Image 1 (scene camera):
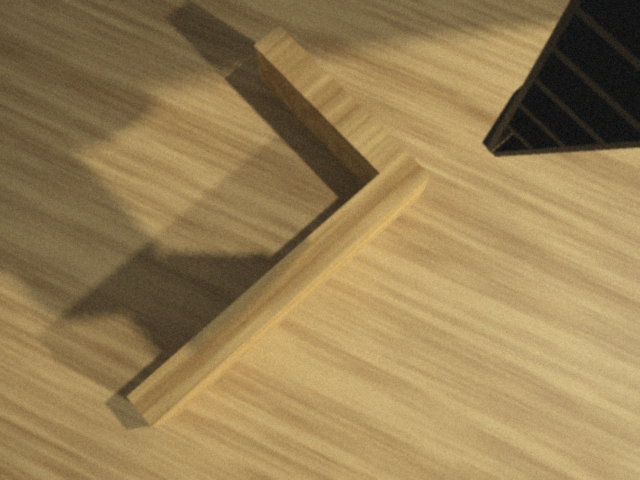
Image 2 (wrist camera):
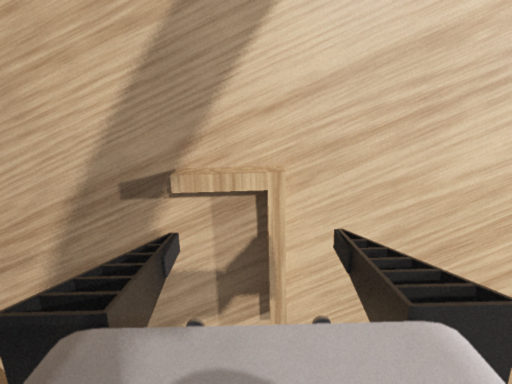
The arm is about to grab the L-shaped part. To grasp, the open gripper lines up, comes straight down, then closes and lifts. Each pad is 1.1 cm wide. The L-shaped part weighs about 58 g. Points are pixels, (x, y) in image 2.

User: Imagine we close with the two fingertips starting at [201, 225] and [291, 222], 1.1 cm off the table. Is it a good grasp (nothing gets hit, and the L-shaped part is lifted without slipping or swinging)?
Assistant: Yes.
